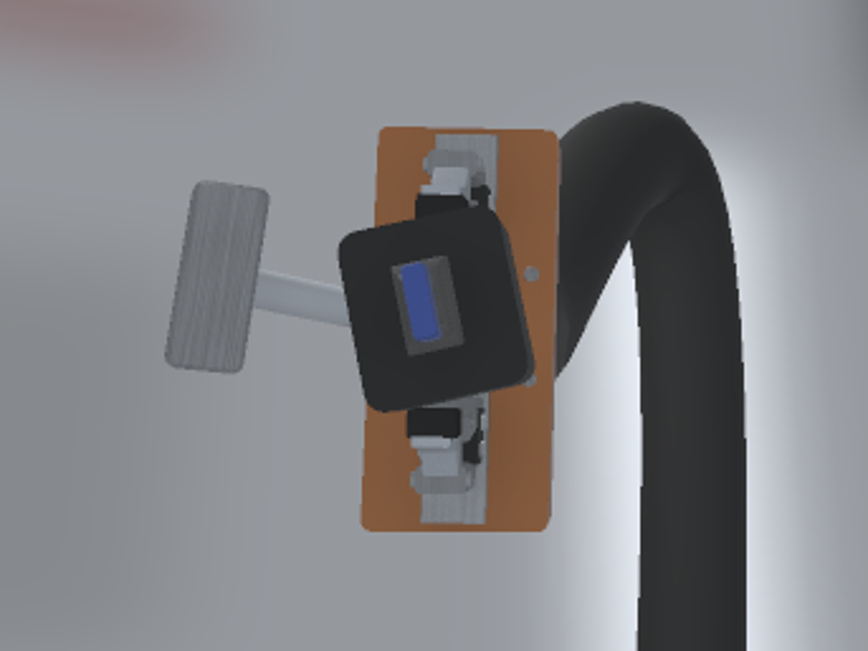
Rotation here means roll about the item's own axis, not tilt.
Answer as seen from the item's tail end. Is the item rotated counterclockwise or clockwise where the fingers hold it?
Clockwise

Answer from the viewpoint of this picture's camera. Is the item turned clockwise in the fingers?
No

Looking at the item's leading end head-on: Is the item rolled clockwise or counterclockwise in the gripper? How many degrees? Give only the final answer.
13 degrees counterclockwise
